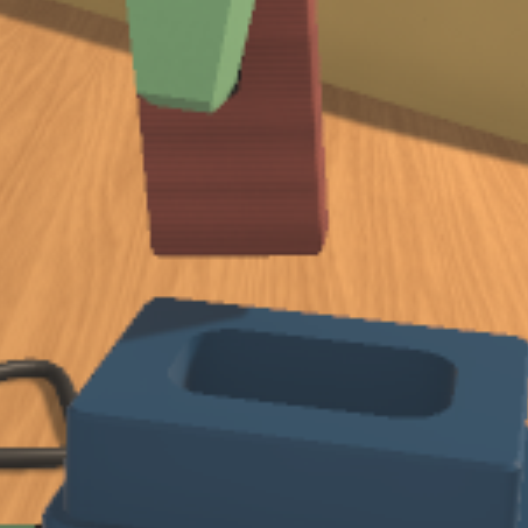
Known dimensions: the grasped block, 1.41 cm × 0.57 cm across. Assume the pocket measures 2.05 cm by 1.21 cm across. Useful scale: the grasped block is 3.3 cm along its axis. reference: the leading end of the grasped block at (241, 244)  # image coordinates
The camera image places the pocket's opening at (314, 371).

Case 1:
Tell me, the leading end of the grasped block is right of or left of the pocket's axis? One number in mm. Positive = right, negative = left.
-6
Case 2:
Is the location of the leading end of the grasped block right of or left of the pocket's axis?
Left
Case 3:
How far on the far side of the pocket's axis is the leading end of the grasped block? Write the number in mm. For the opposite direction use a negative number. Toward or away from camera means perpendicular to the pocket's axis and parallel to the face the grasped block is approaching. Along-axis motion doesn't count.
+17
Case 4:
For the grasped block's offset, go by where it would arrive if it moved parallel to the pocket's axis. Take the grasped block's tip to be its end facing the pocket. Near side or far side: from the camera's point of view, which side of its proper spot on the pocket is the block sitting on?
Far side
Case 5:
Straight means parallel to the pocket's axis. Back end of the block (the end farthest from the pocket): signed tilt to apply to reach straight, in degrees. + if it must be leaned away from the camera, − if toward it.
4°
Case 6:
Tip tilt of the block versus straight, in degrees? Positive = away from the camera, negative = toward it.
+4°
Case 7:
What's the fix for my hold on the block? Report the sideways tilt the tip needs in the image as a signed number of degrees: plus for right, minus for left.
-6°
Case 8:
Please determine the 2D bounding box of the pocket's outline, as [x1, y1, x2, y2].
[156, 324, 461, 424]
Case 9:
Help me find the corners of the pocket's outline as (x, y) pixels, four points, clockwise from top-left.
(197, 324), (461, 354), (447, 424), (156, 388)
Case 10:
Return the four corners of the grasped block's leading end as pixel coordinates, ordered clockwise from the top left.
(169, 234), (323, 232), (317, 255), (157, 256)
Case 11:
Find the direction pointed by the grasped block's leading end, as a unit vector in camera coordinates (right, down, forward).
[0.06, 0.96, 0.29]
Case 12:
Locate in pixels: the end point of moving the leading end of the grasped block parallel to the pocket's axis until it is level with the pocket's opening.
(239, 282)
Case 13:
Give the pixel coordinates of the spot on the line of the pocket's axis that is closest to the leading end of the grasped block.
(316, 328)
